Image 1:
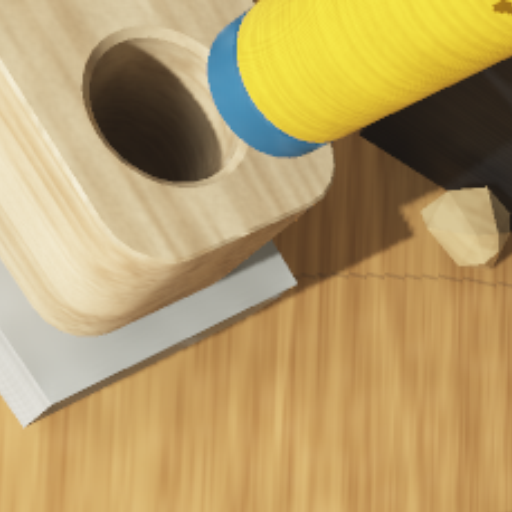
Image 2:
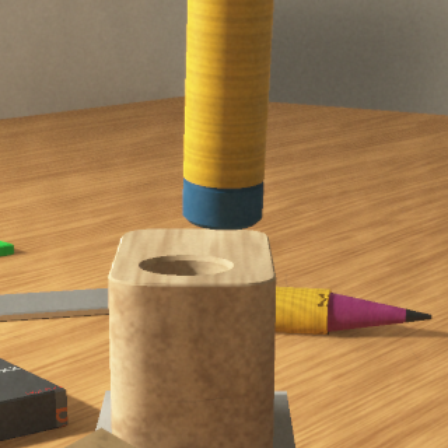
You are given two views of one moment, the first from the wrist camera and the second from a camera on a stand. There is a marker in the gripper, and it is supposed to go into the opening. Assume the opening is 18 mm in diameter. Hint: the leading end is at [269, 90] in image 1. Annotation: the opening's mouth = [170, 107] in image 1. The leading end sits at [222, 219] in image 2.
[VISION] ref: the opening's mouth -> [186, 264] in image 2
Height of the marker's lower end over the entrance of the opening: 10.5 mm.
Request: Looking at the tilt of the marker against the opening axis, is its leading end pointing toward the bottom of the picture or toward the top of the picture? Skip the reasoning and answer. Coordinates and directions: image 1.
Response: up
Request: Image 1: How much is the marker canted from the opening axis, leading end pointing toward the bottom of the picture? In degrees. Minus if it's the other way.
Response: -5
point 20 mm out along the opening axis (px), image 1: [222, 37]
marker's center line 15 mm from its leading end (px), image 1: [330, 53]
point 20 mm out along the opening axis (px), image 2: [185, 168]
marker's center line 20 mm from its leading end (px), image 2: [226, 121]
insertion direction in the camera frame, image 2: [-0.01, 0.95, 0.32]
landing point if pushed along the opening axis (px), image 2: [221, 269]
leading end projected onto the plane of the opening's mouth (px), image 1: [240, 122]
